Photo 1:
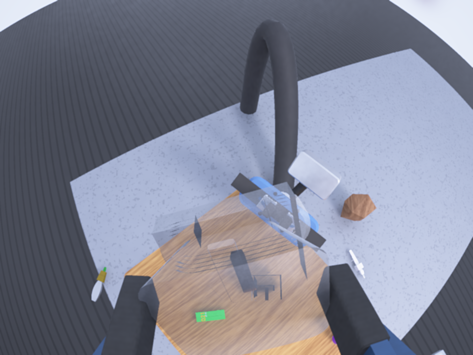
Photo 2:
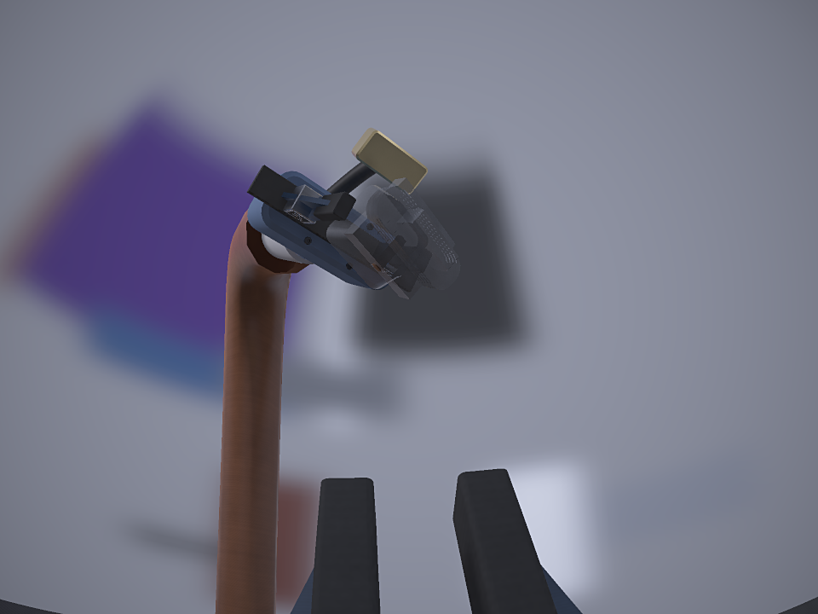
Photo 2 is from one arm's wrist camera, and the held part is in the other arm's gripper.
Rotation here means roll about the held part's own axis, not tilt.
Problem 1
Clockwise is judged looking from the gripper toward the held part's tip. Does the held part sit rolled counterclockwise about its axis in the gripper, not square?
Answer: Yes
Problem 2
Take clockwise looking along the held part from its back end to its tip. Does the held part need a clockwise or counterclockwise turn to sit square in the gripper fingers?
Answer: Clockwise
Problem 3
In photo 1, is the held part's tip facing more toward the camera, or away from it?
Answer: Away
